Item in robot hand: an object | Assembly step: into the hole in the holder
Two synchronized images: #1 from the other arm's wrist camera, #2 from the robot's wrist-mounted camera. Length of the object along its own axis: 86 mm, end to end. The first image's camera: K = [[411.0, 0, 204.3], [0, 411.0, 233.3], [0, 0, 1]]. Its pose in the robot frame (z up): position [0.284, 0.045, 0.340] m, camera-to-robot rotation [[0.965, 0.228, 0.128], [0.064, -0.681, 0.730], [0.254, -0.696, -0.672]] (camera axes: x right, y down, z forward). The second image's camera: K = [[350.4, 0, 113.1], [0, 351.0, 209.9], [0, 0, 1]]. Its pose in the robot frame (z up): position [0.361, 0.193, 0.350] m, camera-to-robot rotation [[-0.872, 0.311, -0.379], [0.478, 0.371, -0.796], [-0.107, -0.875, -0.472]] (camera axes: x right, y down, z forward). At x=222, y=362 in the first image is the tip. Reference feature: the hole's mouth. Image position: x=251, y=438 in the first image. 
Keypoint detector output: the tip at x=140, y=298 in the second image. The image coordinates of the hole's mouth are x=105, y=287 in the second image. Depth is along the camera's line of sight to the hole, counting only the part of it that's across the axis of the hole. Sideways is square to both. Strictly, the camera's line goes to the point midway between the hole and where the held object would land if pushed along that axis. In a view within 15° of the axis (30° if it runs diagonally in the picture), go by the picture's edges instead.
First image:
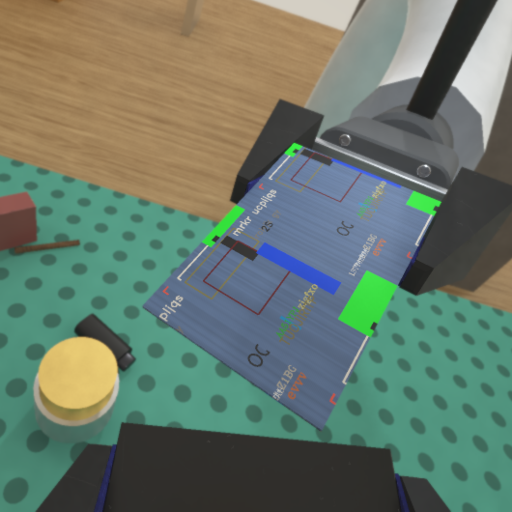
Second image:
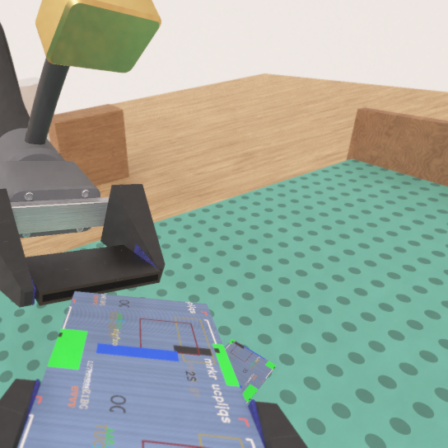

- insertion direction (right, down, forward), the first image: [-0.10, 0.76, -0.64]
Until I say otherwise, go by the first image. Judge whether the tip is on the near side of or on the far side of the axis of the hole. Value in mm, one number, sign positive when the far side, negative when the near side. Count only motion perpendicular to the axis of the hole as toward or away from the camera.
-2
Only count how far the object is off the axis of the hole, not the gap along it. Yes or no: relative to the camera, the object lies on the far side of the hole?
No
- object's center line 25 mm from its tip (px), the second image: x=141, y=333
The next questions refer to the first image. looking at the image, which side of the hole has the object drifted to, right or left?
left
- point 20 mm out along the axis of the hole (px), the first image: x=253, y=354
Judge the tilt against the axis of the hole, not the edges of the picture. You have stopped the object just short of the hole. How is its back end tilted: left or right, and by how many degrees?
Right, 31°
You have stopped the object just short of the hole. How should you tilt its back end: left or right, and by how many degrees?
Left, 31°
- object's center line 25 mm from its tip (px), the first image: x=273, y=292
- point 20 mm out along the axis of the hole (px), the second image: x=127, y=309
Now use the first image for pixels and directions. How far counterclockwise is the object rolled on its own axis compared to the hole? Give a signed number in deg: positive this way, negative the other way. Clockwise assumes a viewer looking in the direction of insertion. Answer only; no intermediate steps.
-1
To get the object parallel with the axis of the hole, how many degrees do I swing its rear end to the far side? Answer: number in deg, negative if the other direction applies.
0
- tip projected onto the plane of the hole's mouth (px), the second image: x=120, y=281
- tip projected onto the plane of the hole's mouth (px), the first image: x=217, y=433
